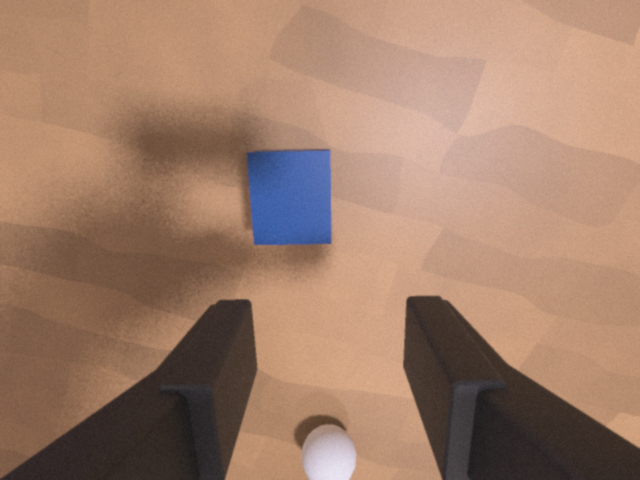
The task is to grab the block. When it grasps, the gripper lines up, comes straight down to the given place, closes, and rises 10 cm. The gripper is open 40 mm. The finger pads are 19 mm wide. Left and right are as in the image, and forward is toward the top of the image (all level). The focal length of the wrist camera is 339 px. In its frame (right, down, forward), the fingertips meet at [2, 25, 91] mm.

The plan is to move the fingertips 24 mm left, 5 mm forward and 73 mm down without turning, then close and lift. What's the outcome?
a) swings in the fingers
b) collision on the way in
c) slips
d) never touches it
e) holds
b
